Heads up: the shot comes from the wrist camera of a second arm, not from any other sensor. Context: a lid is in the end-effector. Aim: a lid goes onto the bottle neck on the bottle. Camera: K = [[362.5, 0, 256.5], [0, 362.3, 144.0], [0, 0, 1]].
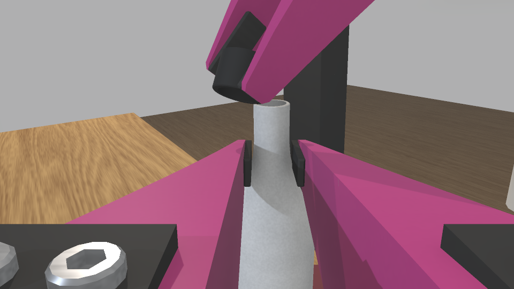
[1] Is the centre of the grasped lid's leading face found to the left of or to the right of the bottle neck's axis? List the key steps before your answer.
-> Leading end at (238, 95), bottle neck at (271, 103)
Gap along the axis ≈ 4.0 mm
Pushed straight on, it lands at (238, 108)
Its miss has a component of 32.8 px to the left
Scale that way ≈ 3.26 px/mm
Offset = 32.8 / 3.26 = 10.1 mm
=> Left

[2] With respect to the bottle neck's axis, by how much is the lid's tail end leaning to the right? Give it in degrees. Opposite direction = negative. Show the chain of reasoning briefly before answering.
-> Leading end at (238, 95)
10 mm back along its center line: (246, 63)
If it were straight, that would be at (237, 60)
The difference has a component of 8.9 px to the right
At about 3.44 px/mm, that's 8.9 / 3.44 = 2.6 mm
Its tail end leans asin(2.6 / 10) = 15° that way, so its leading end points to the left
=> 15

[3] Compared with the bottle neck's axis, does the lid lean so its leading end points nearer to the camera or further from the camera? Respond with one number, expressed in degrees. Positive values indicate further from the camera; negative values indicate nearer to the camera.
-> -26

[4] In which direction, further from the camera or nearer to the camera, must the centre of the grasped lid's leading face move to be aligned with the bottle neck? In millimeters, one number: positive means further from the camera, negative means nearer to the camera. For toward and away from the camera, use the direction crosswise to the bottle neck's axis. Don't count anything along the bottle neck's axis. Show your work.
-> Leading end at (238, 95), bottle neck at (271, 103)
Gap along the axis ≈ 4.0 mm
Pushed straight on, it lands at (238, 108)
Its miss has a component of 5.2 px nearer to the camera
Scale that way ≈ 0.73 px/mm
Offset = 5.2 / 0.73 = 7.1 mm
=> 7.1

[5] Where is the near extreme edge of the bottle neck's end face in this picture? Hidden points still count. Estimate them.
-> (272, 107)

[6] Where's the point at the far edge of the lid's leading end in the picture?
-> (236, 101)

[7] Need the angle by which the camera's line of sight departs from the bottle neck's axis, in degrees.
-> 78

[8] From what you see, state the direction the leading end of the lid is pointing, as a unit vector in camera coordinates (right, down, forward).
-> [-0.25, 0.96, -0.12]

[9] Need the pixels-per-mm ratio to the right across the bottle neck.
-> 3.2
